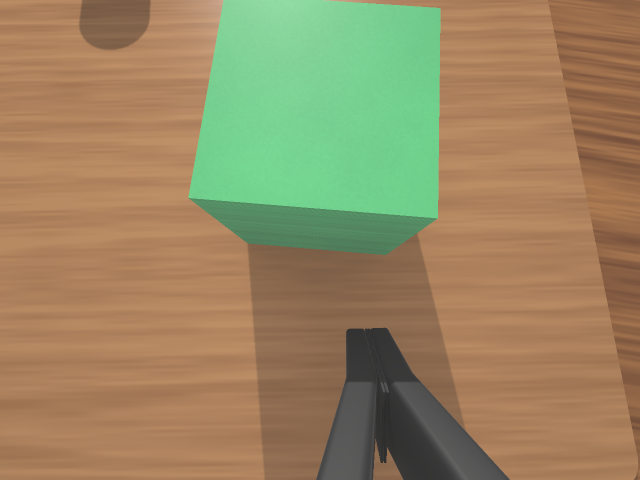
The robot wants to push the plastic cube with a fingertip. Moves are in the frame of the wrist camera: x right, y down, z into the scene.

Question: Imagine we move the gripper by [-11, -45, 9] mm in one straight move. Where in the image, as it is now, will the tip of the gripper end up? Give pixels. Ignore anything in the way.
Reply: [335, 231]

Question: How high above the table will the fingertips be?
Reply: 12 mm

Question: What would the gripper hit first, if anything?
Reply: The plastic cube
